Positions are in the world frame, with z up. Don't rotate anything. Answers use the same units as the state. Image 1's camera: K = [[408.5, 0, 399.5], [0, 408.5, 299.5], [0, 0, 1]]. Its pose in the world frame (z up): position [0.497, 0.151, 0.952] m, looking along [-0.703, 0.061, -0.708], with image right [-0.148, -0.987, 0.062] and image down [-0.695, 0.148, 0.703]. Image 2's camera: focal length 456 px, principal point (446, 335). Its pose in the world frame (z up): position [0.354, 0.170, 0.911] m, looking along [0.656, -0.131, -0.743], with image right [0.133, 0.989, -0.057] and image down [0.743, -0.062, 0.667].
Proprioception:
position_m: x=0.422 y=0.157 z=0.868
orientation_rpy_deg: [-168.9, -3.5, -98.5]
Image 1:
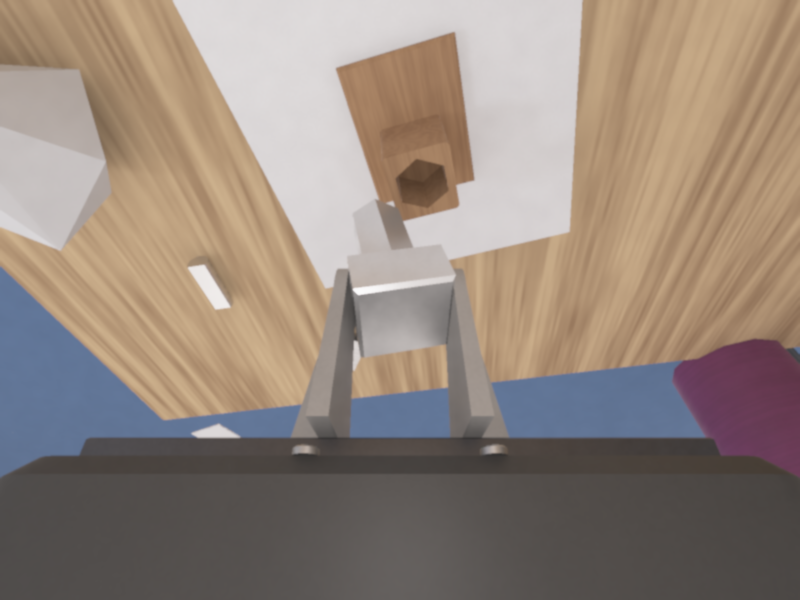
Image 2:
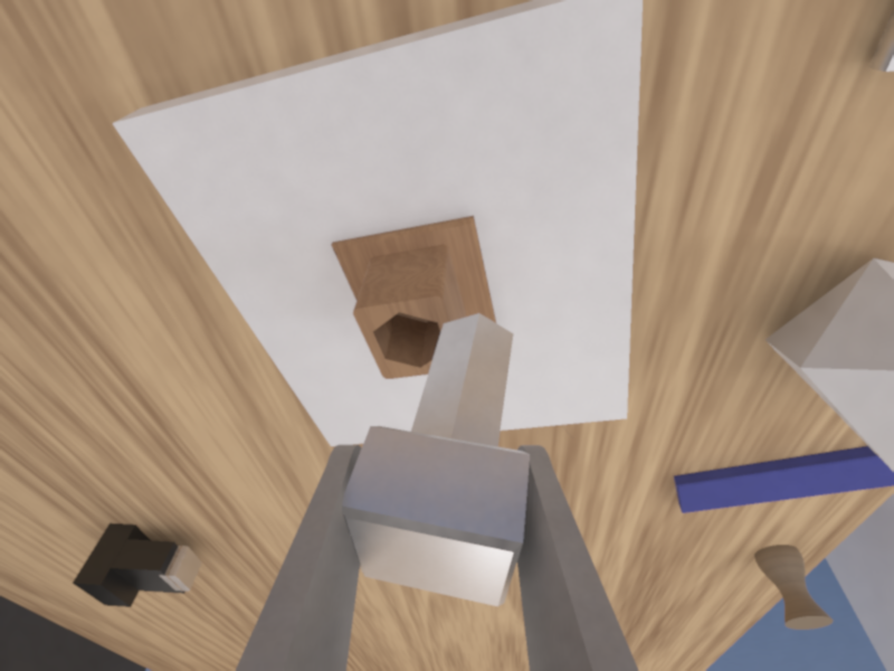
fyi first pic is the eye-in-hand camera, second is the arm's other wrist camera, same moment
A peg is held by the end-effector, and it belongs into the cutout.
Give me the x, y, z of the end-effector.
x=0.422 y=0.157 z=0.868
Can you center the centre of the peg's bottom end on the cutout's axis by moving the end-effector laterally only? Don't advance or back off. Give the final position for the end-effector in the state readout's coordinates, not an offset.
x=0.428 y=0.140 z=0.868
